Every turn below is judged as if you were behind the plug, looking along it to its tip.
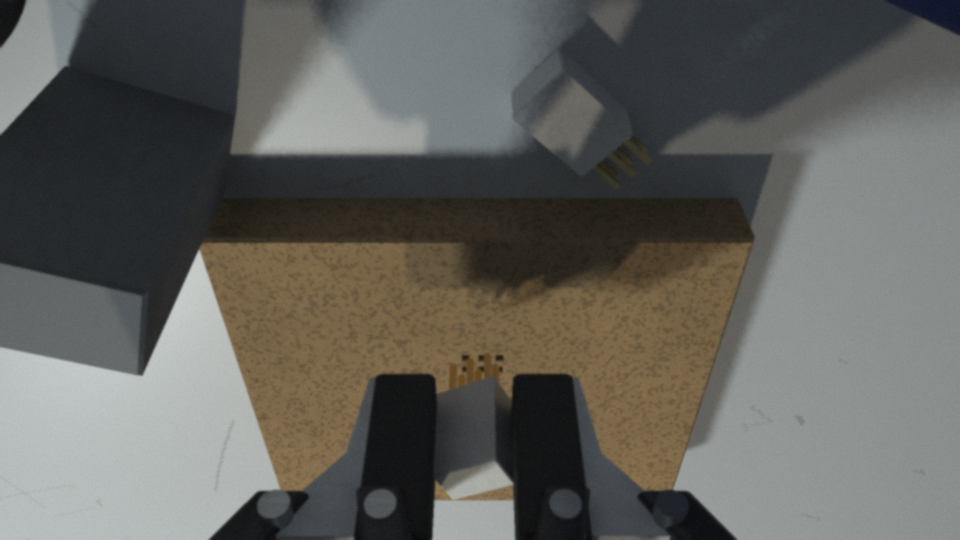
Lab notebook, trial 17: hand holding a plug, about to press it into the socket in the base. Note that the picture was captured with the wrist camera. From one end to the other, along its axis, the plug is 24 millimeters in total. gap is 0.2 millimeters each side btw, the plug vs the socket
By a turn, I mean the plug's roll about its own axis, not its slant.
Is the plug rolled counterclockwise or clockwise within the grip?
Counterclockwise
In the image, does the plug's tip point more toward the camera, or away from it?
Away
